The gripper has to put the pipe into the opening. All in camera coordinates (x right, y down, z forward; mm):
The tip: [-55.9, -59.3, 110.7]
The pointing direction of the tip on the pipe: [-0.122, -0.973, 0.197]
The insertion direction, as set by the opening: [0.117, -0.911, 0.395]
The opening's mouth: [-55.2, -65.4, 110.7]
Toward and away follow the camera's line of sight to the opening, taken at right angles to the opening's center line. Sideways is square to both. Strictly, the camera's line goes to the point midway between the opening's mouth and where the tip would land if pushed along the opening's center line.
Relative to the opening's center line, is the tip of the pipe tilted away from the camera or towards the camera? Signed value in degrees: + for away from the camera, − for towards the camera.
0

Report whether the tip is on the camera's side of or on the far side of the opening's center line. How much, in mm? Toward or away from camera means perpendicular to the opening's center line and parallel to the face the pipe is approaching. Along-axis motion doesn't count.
1.8 mm to the far side

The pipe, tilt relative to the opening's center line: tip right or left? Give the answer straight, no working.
Left

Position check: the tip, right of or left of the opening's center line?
Right
